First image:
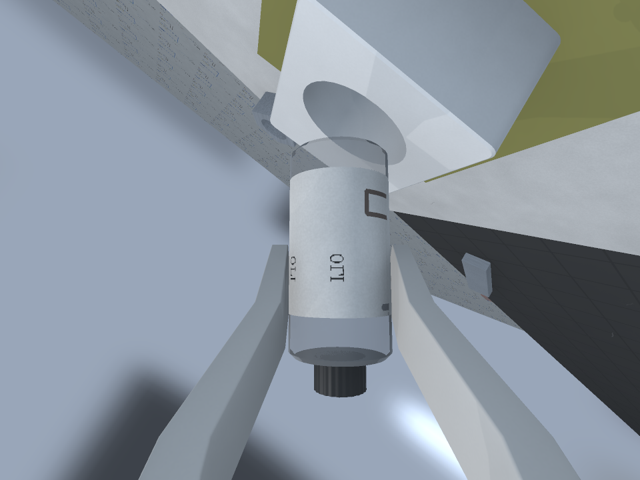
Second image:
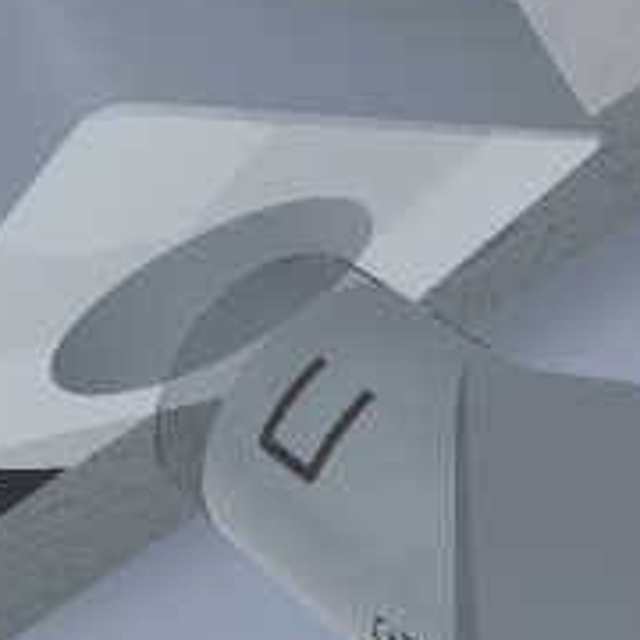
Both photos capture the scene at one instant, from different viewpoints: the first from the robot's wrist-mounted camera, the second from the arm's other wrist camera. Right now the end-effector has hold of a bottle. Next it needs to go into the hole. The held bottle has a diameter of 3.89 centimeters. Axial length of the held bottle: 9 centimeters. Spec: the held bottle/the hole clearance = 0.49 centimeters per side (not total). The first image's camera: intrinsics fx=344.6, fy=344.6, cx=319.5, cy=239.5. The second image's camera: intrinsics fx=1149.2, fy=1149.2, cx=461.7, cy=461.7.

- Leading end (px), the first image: [338, 154]
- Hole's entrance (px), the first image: [352, 127]
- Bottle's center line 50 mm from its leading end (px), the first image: [339, 279]
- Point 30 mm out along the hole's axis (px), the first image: [313, 187]
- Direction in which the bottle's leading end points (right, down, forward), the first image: [0.00, -0.99, 0.12]
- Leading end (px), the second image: [267, 379]
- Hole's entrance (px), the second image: [219, 302]
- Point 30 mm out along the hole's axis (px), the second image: [325, 490]
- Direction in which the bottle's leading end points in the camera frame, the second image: [-0.72, -0.50, 0.48]
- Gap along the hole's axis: 13 mm
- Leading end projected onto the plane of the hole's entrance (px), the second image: [221, 298]
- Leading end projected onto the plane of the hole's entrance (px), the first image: [355, 128]

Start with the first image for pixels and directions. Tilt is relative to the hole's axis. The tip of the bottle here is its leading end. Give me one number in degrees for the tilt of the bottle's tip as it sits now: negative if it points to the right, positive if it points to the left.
+32°

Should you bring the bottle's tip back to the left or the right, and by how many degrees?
The right, 32°

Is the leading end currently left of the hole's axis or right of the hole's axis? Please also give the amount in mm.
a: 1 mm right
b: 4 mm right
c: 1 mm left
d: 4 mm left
a

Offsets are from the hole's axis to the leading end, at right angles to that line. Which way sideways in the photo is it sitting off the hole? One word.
right

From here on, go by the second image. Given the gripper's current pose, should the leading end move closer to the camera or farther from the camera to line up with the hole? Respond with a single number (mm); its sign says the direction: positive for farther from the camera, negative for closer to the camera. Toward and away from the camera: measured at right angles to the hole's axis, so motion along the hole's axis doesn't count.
+1

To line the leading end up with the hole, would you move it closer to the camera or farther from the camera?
Farther

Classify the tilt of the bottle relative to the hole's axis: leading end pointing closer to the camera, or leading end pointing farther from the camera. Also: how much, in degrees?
Farther, 27°

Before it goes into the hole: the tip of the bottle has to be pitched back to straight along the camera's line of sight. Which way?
Toward the lens
